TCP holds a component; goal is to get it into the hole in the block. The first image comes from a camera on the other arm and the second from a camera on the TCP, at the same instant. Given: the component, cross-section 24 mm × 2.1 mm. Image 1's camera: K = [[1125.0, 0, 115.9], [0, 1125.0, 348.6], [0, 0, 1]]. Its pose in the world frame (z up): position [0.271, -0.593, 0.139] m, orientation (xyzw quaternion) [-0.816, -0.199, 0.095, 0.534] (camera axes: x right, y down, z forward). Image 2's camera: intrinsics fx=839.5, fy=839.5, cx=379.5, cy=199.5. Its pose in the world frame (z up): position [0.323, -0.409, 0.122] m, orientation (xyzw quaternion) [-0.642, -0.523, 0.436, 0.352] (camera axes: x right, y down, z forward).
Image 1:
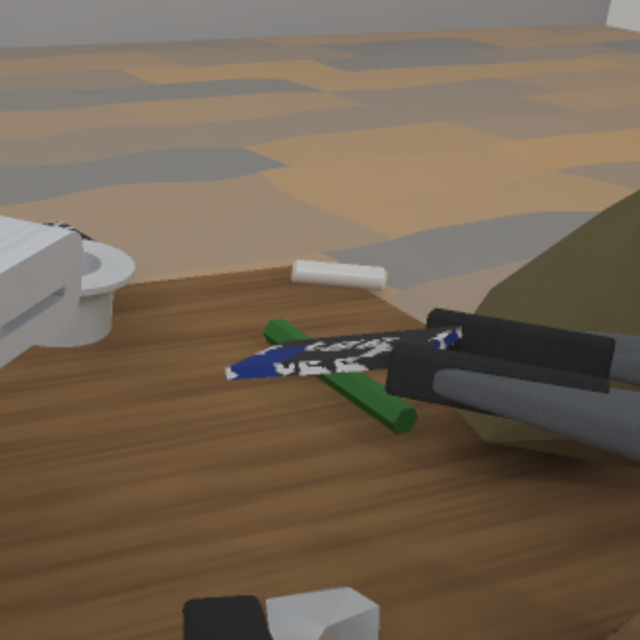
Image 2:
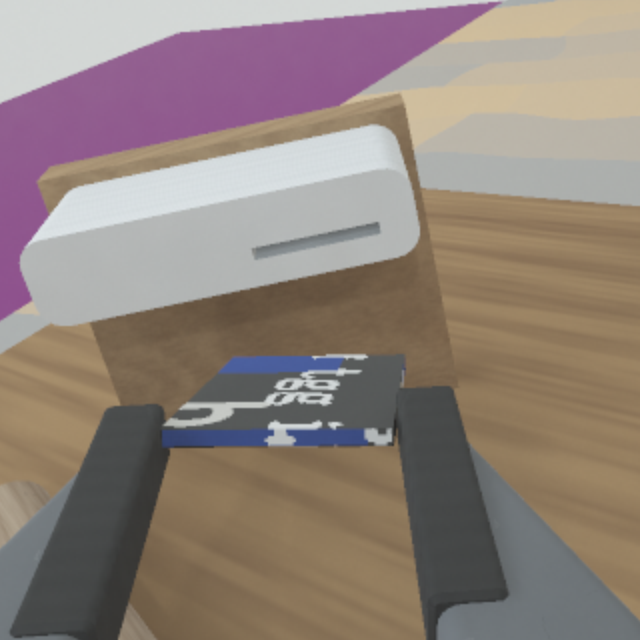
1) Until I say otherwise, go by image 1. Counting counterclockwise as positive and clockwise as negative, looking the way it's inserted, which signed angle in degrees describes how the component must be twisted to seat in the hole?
9.4°
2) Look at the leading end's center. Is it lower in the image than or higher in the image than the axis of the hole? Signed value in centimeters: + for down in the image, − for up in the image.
-0.09
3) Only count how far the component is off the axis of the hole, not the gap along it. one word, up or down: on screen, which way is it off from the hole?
up
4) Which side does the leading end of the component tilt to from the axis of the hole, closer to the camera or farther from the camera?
Farther
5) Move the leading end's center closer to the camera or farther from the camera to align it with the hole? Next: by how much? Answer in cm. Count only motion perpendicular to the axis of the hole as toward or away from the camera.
Closer, 0.01 cm
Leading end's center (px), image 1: (256, 359)
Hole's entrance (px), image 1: (34, 311)
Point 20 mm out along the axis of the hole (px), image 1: (131, 335)
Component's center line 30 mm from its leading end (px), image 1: (428, 345)
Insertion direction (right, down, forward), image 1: [-0.90, -0.22, 0.37]
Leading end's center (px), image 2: (319, 362)
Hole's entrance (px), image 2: (316, 241)
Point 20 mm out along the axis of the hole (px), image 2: (316, 290)
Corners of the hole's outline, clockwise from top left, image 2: (251, 248), (378, 221), (381, 233), (254, 260)
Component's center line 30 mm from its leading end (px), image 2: (279, 431)
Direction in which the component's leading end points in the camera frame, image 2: [0.07, -0.04, 1.00]
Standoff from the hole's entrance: 4.33 cm
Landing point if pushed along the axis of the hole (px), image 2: (318, 236)
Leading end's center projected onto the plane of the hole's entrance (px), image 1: (35, 306)
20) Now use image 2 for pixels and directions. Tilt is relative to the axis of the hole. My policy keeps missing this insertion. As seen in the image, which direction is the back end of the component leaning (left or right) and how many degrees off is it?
Left, 8.2 degrees
